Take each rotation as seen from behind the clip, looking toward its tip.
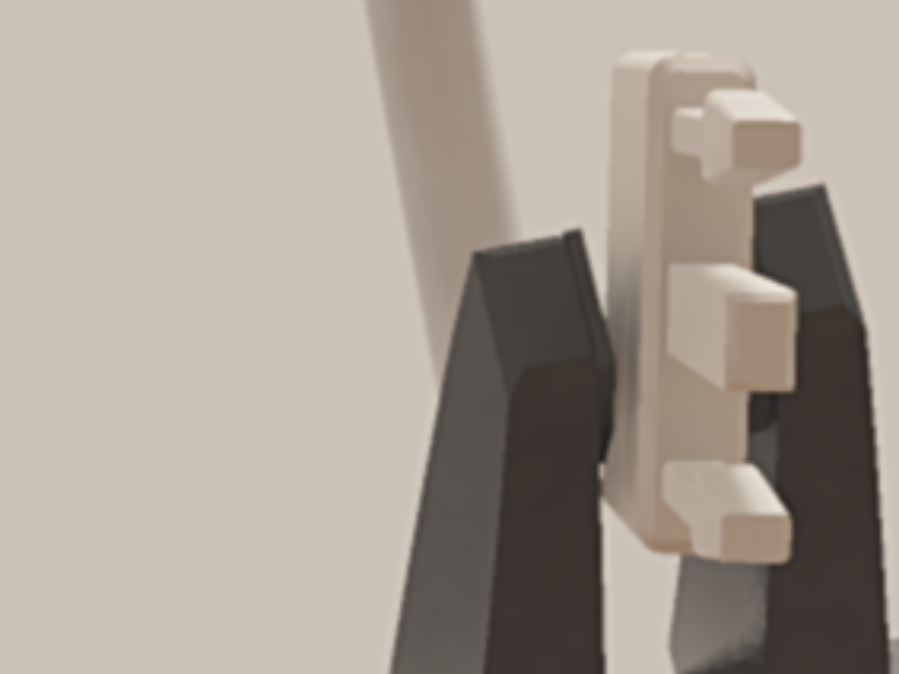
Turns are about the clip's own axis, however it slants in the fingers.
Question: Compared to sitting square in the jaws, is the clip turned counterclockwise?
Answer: yes

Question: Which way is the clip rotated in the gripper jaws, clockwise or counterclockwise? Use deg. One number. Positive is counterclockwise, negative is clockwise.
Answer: 12.0
